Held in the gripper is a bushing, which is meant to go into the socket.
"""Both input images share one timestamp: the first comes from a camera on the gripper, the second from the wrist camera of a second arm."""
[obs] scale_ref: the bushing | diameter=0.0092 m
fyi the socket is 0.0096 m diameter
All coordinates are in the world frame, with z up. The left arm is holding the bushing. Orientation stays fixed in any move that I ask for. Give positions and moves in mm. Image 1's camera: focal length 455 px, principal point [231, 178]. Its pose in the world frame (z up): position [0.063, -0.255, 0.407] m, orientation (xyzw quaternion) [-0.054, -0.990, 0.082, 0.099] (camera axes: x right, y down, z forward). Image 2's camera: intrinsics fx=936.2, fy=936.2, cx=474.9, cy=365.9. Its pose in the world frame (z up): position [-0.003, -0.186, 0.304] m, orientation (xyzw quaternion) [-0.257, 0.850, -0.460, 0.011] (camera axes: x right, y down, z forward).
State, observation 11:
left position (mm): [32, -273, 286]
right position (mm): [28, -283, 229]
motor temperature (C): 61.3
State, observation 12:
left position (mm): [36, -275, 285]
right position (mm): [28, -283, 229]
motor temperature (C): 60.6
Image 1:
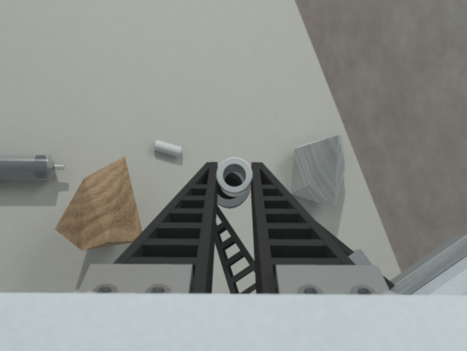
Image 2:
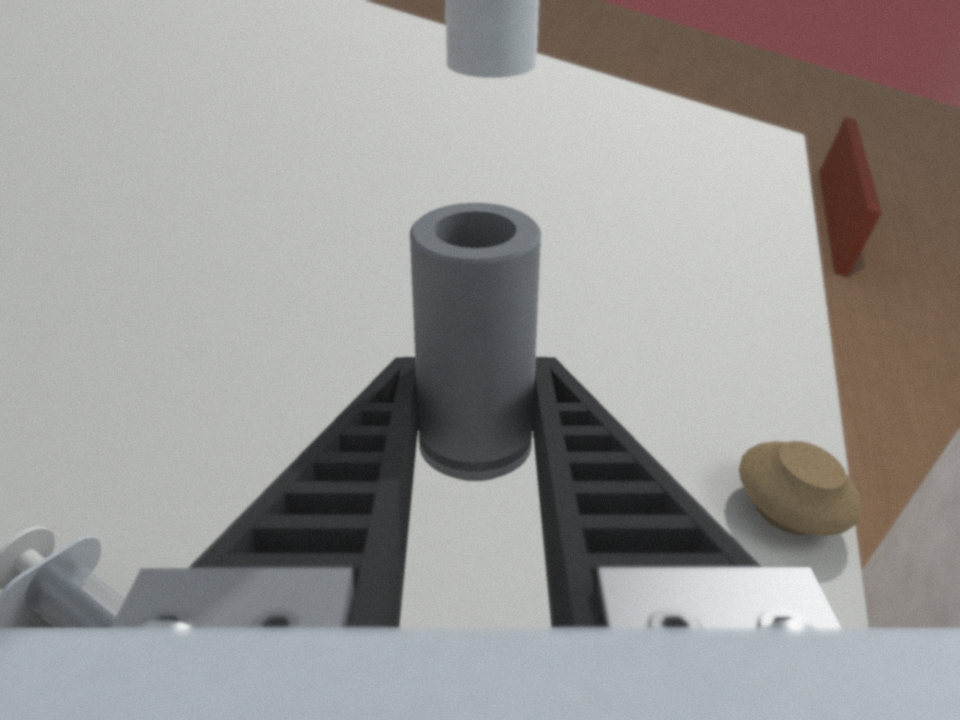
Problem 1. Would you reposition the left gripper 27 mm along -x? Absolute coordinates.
[9, -275, 285]
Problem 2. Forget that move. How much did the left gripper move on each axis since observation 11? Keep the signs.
[4, -2, -1]
